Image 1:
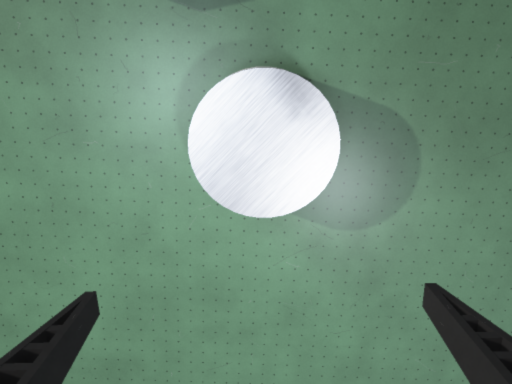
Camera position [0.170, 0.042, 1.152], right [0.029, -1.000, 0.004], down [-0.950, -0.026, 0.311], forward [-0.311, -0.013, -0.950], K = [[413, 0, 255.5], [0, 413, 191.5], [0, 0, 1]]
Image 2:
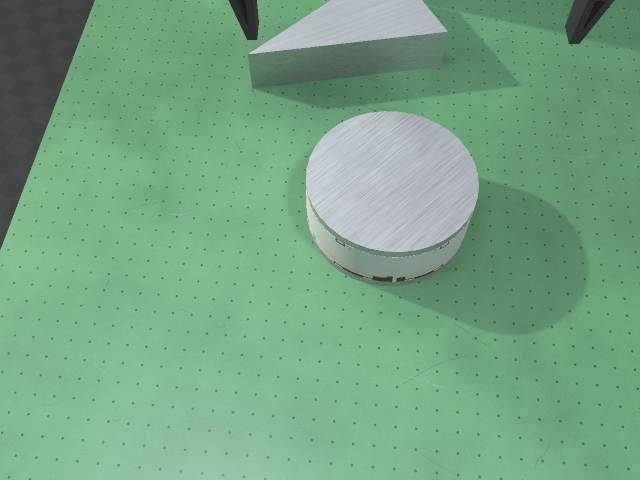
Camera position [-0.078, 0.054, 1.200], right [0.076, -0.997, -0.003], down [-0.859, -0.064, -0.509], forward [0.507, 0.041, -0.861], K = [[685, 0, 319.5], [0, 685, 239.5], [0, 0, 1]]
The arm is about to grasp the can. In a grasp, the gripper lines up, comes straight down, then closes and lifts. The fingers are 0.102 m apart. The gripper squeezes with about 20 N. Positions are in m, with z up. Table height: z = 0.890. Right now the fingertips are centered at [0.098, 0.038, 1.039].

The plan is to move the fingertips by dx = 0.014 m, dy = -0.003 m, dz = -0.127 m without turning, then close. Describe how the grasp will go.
It's held firmly, and lifts cleanly.

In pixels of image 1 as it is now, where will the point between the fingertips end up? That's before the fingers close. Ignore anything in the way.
[262, 158]

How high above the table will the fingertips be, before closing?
0.022 m
